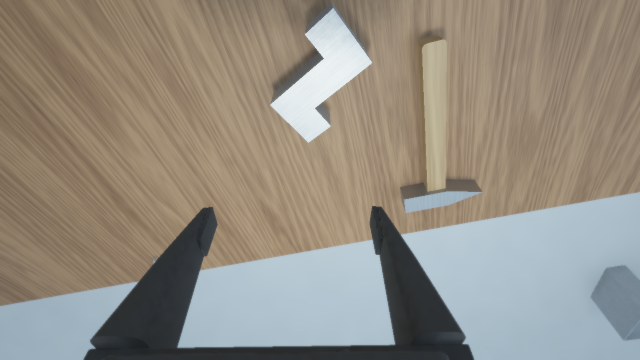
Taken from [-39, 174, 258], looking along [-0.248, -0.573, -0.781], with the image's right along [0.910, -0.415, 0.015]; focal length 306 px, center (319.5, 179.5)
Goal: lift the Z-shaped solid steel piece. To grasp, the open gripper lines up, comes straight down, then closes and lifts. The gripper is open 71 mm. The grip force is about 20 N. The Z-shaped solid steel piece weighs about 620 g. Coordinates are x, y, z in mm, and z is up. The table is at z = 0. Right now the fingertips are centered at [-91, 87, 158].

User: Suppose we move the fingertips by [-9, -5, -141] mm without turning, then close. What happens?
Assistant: It's held firmly, and lifts cleanly.

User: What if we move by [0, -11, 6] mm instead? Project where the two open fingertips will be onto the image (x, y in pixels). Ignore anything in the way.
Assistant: [227, 241] and [380, 240]

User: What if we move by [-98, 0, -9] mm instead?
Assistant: [76, 256] and [203, 255]
